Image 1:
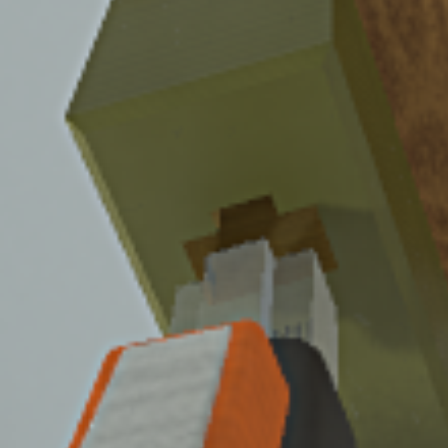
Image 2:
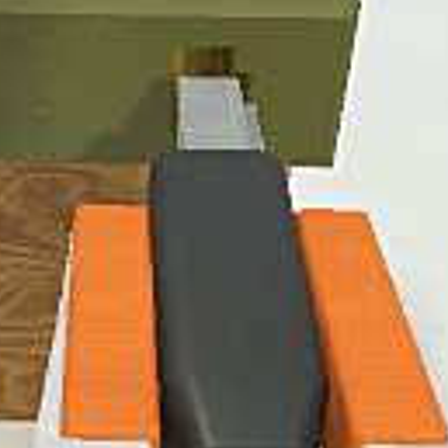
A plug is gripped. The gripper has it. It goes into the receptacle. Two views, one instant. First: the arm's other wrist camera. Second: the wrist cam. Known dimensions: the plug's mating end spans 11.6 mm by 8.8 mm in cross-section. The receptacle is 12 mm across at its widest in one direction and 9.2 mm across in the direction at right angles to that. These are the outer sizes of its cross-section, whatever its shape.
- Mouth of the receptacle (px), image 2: (202, 91)
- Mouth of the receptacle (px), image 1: (261, 256)
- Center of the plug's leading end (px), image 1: (258, 297)
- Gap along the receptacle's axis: 6 mm
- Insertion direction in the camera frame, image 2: [0.01, -0.60, 0.80]
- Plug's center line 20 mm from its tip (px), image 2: (217, 232)
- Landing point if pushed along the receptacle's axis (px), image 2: (201, 91)
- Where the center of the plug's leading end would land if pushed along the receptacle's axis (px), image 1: (261, 256)
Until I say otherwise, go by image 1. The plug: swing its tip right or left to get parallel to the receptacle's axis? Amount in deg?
0°
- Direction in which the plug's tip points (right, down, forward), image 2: [0.01, -0.60, 0.80]
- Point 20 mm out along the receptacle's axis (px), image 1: (249, 411)
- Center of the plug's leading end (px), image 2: (205, 120)
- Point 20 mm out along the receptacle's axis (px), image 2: (213, 194)
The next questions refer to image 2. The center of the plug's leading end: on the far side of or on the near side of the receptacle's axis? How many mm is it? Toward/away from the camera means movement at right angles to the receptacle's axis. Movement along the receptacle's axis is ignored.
0 mm
